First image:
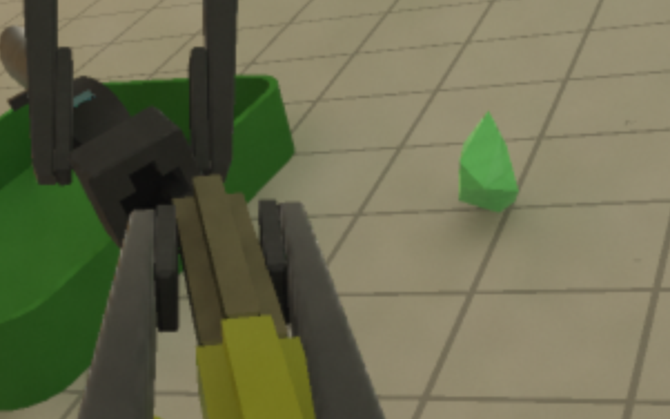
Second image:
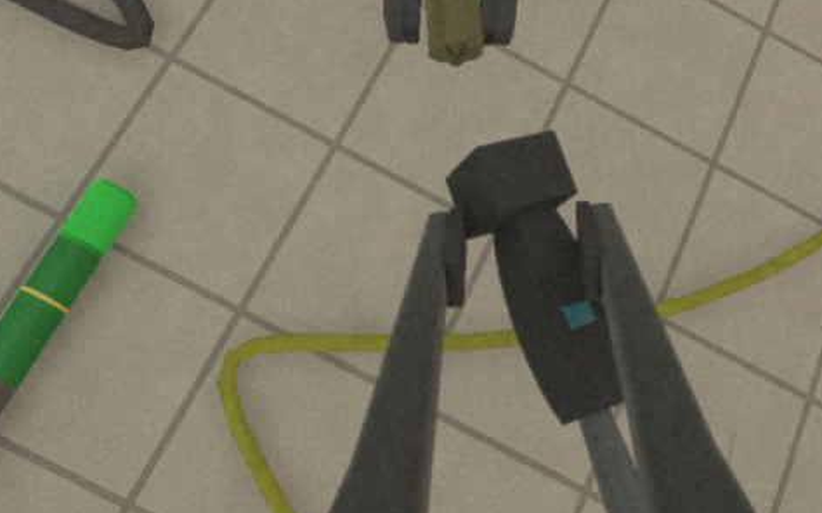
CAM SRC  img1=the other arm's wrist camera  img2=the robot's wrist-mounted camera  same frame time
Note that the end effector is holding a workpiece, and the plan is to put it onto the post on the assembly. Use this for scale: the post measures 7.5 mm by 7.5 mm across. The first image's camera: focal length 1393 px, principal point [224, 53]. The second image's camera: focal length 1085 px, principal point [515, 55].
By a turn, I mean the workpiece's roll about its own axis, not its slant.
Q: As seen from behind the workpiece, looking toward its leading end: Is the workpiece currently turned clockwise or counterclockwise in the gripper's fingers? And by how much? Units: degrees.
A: Clockwise, 25.4°
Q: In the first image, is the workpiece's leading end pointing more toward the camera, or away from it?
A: Toward
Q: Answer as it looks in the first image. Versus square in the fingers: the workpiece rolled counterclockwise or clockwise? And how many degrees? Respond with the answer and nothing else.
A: Counterclockwise, 25.4°
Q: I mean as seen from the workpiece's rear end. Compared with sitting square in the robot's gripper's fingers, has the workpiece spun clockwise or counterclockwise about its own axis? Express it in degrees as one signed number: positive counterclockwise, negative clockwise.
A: -25.4
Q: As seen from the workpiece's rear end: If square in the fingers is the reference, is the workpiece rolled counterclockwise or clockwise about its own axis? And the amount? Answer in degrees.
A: Clockwise, 25.4°
